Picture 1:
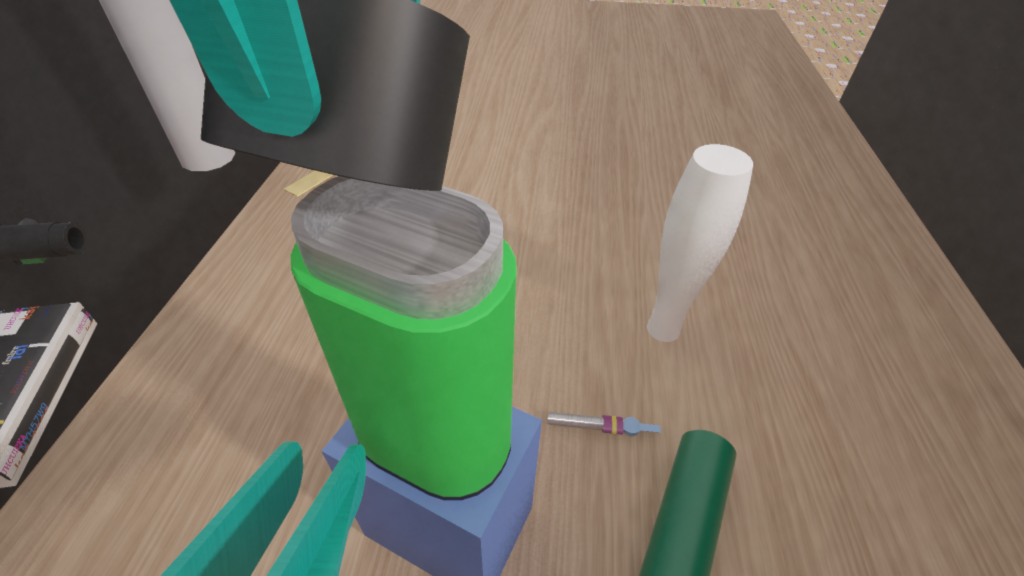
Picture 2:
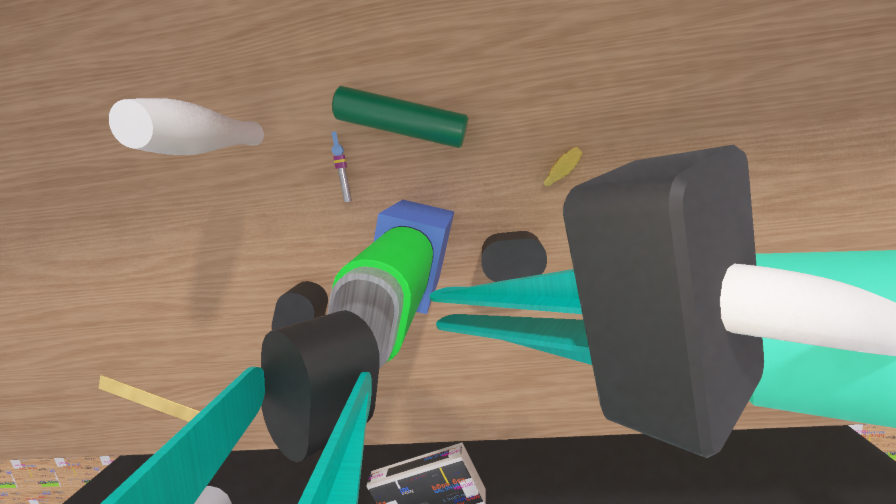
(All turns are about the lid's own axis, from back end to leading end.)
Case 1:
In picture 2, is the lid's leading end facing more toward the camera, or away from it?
Away

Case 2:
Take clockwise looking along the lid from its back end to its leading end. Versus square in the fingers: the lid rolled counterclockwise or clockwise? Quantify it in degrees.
Clockwise, 8 degrees

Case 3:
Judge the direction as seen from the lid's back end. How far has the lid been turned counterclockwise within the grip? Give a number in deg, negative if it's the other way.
-8

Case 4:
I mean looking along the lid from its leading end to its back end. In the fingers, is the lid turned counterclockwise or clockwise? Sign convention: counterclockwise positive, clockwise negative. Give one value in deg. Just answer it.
8
